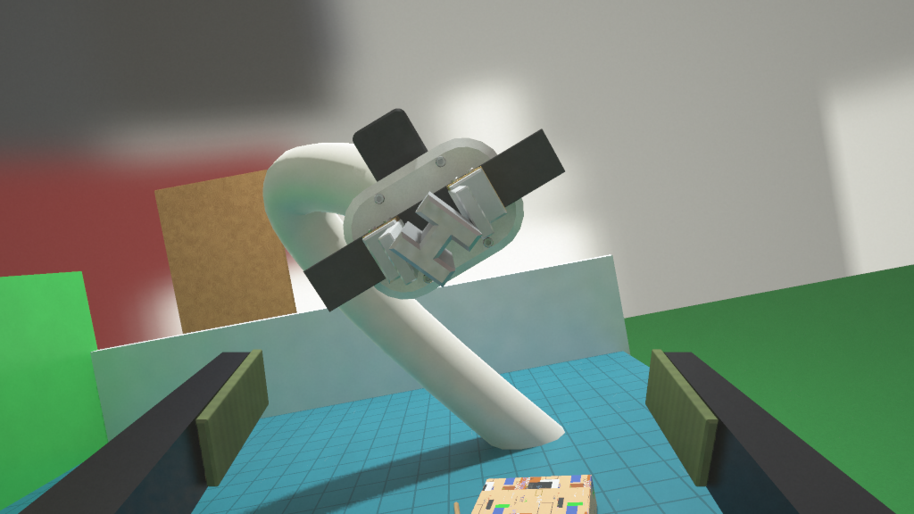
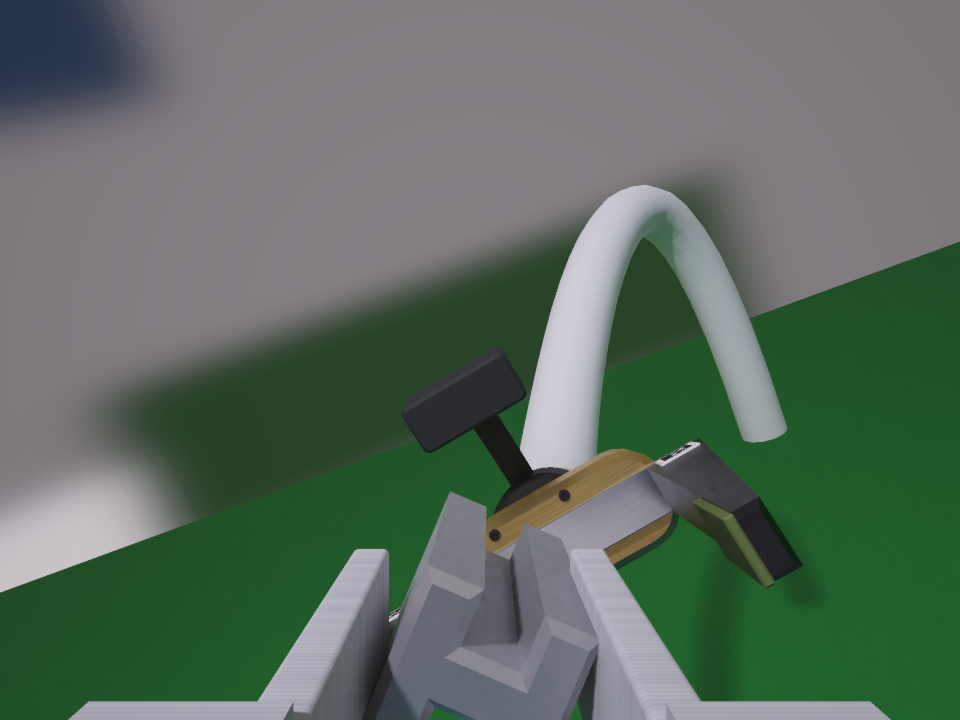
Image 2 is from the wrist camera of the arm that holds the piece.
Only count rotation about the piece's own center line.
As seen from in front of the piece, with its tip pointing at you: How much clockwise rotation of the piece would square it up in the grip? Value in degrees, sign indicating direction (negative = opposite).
22.9

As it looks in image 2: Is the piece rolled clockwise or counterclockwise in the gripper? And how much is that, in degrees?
22.9° clockwise

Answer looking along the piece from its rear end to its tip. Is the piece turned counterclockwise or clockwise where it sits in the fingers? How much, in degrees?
22.9° clockwise

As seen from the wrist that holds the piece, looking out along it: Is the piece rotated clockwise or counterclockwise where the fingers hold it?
clockwise
